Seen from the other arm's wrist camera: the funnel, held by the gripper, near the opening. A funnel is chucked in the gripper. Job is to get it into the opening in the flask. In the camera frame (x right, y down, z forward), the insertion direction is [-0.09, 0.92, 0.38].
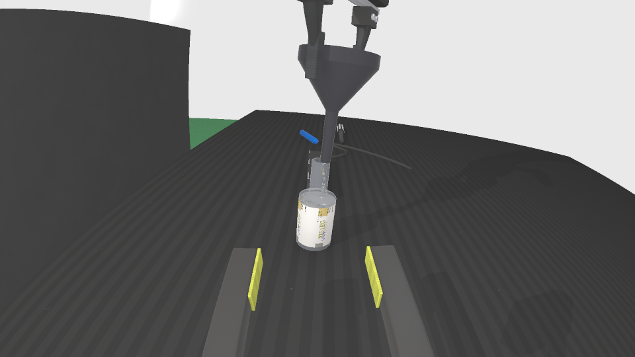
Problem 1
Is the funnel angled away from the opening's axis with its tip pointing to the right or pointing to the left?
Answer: Left
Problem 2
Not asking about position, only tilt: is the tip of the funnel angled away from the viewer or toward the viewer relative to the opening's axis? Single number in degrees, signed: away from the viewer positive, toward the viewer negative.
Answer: -1
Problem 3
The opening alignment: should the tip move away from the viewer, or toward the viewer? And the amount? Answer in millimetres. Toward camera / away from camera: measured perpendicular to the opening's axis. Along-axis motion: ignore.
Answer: Hard to tell from this view: somewhere between 2.0 mm away and 13.0 mm away. A closer look or another angle would help.
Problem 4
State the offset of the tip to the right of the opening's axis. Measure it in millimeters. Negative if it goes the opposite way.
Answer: 3.4
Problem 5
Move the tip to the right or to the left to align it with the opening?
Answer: Left
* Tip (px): (325, 161)
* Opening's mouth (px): (321, 160)
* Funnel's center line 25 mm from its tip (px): (329, 130)
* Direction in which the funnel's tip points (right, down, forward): [-0.12, 0.92, 0.37]
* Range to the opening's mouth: 22.0 cm
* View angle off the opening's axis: 71°
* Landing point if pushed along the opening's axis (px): (325, 162)
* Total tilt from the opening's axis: 2°
